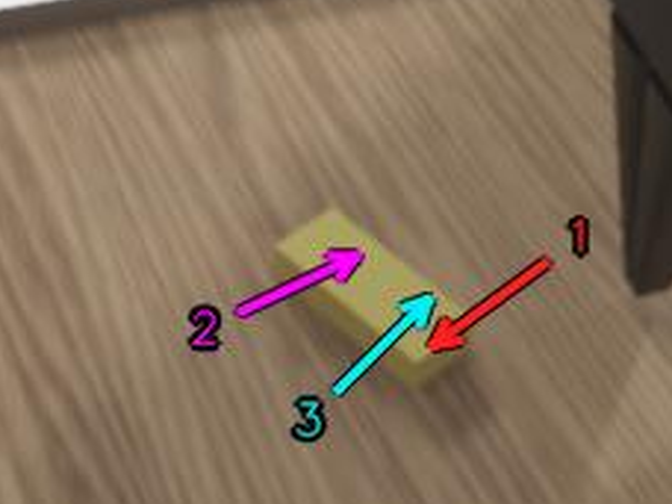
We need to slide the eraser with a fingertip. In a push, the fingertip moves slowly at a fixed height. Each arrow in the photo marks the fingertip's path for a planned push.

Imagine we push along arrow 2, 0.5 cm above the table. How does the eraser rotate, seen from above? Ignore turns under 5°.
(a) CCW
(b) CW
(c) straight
b

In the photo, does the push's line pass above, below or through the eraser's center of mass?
Above it

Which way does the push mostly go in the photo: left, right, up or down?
right

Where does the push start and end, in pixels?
From [240, 311] to [356, 256]
